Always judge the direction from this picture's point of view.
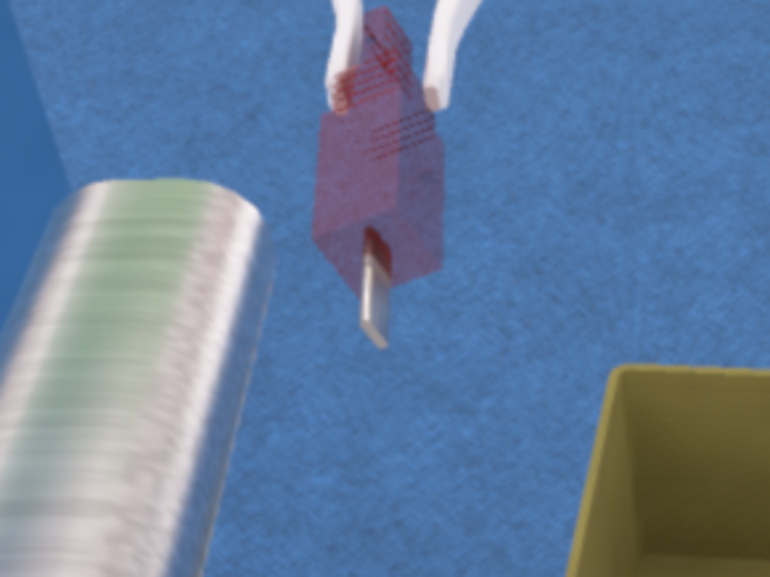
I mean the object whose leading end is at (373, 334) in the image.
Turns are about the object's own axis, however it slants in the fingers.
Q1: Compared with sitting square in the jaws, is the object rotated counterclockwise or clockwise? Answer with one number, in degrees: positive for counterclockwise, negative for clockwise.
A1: +20
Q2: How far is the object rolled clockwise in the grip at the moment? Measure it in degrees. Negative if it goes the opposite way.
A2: -20
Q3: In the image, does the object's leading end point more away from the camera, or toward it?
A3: toward
